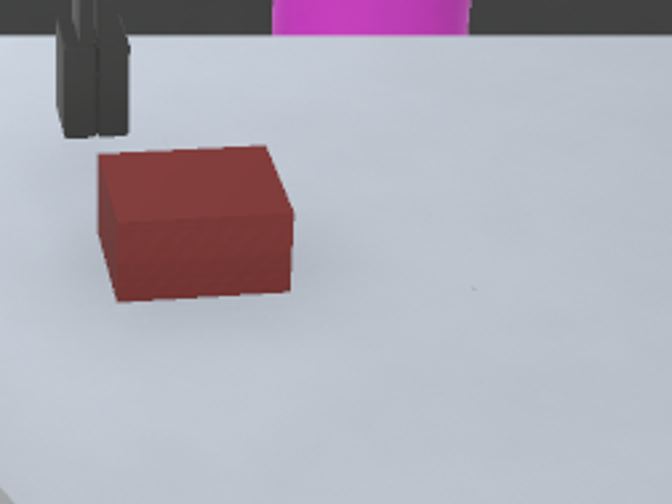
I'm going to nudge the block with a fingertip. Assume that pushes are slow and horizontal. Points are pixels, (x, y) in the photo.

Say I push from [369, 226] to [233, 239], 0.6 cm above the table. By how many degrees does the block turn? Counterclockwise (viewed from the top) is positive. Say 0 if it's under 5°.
0
